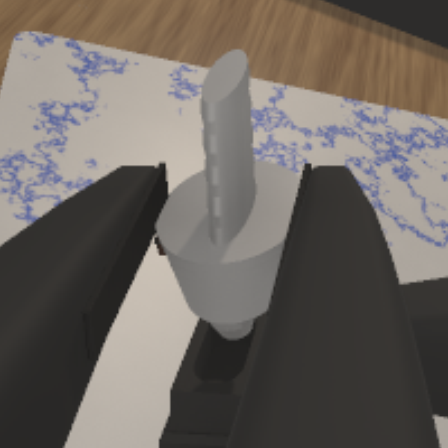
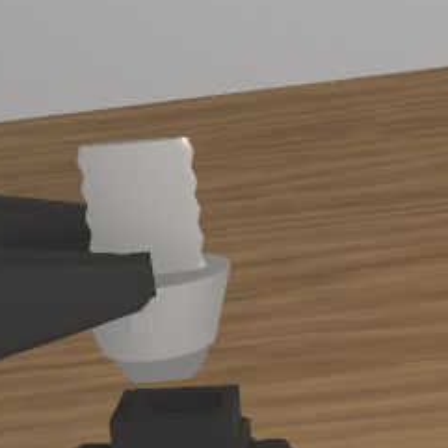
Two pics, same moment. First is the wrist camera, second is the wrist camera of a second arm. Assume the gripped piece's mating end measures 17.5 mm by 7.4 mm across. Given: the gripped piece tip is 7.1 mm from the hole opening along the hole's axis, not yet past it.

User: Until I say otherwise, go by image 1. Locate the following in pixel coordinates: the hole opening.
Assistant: (226, 344)
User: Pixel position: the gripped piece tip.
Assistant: (240, 314)
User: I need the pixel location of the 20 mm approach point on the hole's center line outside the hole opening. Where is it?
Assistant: (227, 239)
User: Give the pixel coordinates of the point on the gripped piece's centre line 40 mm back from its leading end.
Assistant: (226, 96)
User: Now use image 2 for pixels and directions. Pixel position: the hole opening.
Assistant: (176, 402)
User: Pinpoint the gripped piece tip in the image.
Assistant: (163, 375)
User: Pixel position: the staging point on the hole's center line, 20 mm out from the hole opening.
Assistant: (167, 304)
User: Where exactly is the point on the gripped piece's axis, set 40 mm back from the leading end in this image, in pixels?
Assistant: (136, 163)
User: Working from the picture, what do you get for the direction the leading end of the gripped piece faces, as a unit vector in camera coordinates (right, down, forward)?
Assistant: [0.08, 0.98, 0.19]
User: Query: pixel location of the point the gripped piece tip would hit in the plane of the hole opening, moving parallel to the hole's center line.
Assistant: (167, 409)
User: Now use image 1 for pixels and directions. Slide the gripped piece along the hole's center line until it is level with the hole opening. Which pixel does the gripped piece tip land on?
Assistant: (239, 350)
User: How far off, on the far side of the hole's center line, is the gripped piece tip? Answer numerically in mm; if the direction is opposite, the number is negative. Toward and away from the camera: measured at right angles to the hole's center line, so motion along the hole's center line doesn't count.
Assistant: -1.8
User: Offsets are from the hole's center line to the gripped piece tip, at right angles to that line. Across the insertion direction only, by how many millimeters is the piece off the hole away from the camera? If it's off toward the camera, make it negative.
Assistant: -1.8 mm
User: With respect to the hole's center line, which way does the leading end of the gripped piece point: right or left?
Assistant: right
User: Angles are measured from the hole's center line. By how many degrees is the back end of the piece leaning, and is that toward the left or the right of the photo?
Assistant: 4°, toward the left.
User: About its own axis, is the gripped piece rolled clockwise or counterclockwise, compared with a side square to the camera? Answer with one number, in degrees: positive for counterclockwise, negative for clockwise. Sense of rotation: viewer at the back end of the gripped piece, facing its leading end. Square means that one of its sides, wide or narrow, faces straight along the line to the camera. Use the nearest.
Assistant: -14
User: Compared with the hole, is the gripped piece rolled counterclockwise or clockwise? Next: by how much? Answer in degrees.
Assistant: counterclockwise, 1 deg
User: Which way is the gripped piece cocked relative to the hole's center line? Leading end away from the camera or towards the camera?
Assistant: away
